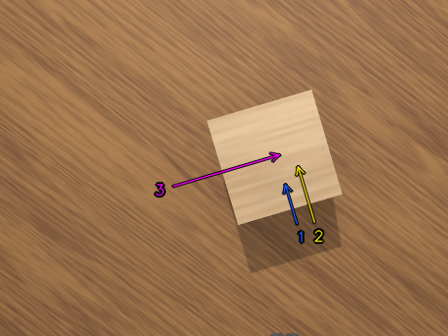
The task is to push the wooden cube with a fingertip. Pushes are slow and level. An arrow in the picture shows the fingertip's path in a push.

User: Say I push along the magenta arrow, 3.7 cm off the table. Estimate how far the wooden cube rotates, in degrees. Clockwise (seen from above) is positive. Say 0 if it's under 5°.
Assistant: 0
